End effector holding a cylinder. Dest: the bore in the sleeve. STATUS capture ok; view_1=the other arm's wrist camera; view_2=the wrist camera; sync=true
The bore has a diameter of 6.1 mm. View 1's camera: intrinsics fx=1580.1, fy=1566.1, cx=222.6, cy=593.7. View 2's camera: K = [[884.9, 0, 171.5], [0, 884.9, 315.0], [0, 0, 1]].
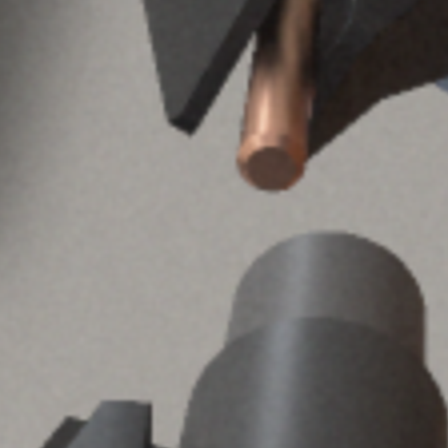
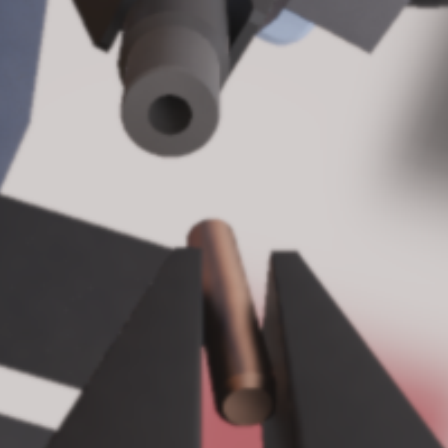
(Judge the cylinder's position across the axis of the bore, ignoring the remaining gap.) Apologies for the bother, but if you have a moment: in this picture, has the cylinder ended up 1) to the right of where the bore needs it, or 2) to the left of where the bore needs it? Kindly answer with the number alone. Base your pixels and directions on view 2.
1

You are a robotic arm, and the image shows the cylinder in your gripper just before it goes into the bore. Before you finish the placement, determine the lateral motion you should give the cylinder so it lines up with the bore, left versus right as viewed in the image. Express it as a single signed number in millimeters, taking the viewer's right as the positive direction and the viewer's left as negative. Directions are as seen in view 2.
-5.4 mm

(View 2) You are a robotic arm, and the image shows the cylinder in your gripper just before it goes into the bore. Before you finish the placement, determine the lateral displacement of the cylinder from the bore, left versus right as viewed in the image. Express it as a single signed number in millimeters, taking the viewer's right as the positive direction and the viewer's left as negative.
+5.4 mm

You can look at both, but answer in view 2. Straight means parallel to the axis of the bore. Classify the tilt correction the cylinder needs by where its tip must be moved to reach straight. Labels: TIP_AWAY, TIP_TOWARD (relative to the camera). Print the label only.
TIP_TOWARD

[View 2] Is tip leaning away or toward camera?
away

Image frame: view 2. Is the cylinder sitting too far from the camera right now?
Yes

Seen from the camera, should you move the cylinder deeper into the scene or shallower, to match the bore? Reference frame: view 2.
Shallower

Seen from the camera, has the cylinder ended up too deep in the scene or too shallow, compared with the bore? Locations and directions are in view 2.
Too deep

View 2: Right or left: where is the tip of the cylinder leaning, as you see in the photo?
left

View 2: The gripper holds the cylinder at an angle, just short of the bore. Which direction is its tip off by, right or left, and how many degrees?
Left, 5 degrees

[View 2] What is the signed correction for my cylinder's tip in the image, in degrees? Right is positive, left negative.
5°
